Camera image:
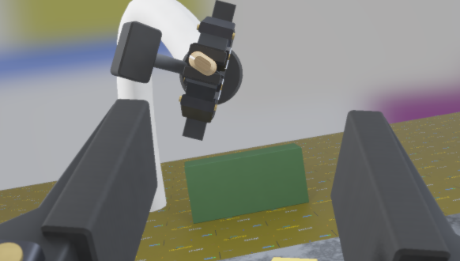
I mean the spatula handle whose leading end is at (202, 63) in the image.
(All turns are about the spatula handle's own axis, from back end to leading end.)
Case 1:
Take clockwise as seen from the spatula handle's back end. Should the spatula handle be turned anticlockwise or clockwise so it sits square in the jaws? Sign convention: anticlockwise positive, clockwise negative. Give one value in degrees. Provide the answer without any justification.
-19
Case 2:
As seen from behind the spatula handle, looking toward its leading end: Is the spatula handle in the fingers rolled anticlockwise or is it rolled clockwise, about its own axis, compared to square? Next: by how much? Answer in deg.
19 degrees anticlockwise
